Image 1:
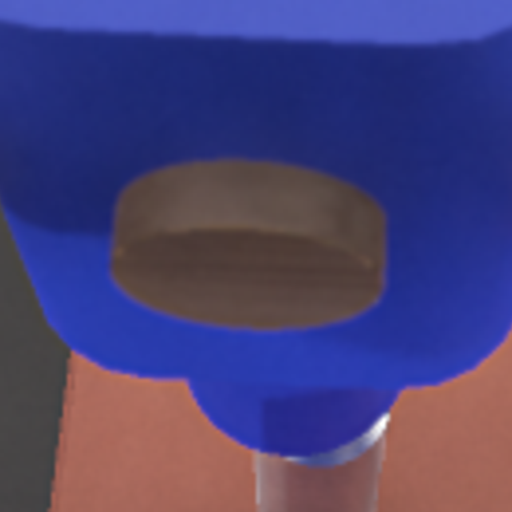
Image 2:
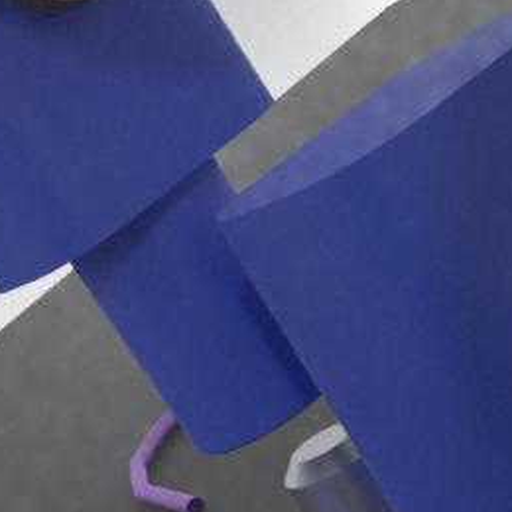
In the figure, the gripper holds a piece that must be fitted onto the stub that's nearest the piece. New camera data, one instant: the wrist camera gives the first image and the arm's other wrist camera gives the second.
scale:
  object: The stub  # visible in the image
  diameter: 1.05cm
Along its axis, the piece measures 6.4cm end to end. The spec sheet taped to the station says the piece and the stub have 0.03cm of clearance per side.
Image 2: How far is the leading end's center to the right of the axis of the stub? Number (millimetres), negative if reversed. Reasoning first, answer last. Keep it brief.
Leading end at (271, 406), stub at (322, 441)
Gap along the axis ≈ 5.7 mm
Pushed straight on, it lands at (301, 454)
Its miss has a component of 24.6 px to the left
Scale that way ≈ 10.53 px/mm
Offset = 24.6 / 10.53 = 2.3 mm
=> -2.3
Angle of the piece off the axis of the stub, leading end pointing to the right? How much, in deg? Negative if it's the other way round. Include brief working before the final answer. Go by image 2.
Leading end at (271, 406)
30 mm back along its center line: (98, 146)
If it were straight, that would be at (105, 141)
The difference has a component of 8.2 px to the left
At about 10.98 px/mm, that's 8.2 / 10.98 = 0.7 mm
Its tail end leans asin(0.7 / 30) = 1° that way, so its leading end points to the right
=> +1
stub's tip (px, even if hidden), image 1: (321, 388)
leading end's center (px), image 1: (297, 343)
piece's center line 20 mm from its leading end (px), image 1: (288, 231)
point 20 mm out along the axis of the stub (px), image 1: (325, 288)
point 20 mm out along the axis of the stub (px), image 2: (215, 269)
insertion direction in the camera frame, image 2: [0.56, 0.81, 0.19]
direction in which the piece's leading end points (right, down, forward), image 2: [0.58, 0.79, 0.19]
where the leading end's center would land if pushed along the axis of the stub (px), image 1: (296, 369)
